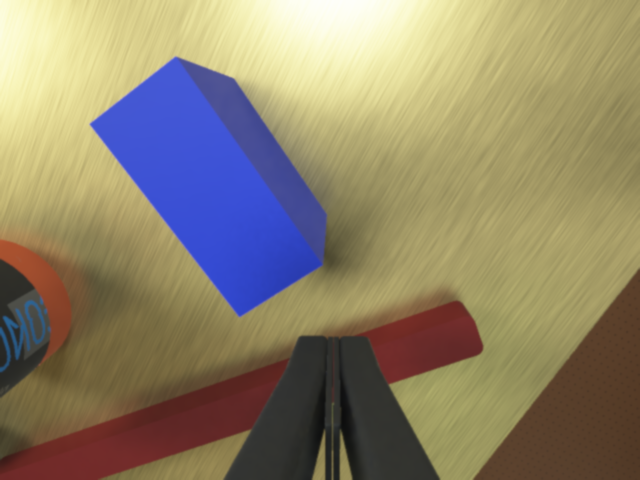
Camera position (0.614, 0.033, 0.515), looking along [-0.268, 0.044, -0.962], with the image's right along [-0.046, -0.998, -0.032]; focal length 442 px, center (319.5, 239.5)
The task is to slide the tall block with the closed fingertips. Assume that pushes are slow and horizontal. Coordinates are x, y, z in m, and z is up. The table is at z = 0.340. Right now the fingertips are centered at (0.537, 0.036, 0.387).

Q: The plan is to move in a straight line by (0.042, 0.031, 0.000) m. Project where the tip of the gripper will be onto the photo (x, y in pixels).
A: (224, 243)

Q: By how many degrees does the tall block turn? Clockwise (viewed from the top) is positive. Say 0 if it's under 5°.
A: 29
